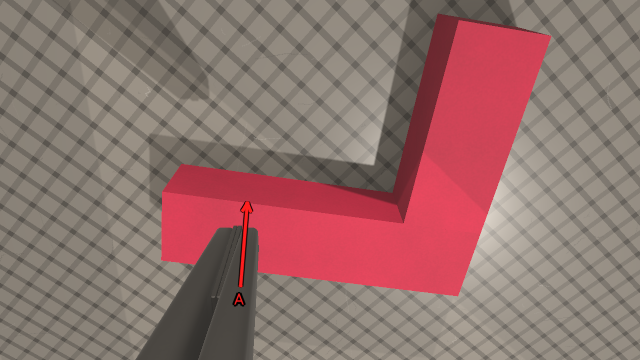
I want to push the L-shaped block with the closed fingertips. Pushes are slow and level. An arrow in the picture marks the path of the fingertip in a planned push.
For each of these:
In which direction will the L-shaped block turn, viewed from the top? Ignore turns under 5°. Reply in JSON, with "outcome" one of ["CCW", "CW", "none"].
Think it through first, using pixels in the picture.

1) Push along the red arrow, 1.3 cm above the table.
Center of mass: (369, 193)
Path: (240, 285) to (247, 203)
Looking along the push, its line passes 4.7 cm left of the center of mass.
Pushing on the left turns it clockwise.
Answer: {"outcome": "CW"}
